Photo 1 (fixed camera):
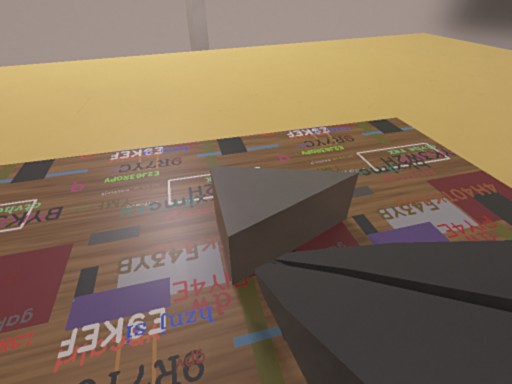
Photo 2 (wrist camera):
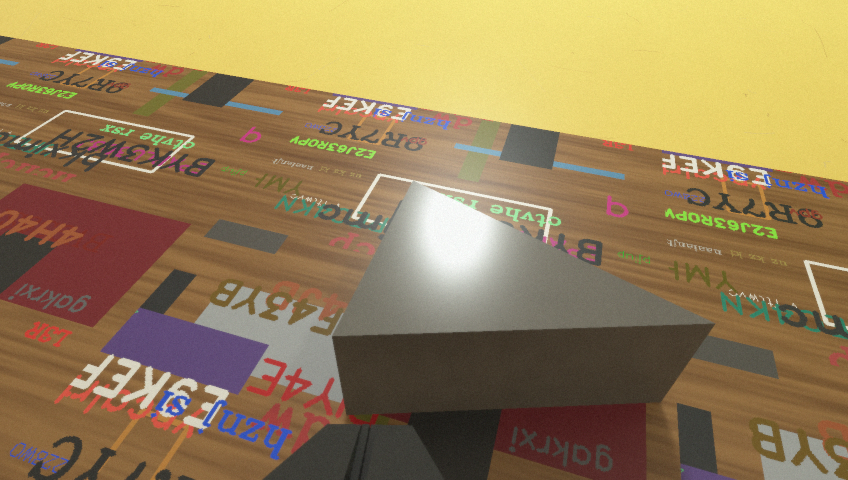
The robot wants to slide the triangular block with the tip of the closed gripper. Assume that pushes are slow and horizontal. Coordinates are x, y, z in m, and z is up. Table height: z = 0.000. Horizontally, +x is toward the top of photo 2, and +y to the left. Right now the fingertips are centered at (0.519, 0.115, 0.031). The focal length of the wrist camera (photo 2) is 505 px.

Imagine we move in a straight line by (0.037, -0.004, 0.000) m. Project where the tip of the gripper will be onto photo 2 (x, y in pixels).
(396, 309)

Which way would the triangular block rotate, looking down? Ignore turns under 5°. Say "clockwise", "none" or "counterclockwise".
clockwise

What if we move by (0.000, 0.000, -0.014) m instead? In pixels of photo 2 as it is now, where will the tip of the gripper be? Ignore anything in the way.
(373, 471)

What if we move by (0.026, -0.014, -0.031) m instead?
(431, 404)

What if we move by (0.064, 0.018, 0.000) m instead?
(328, 238)

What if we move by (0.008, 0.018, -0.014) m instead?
(301, 438)
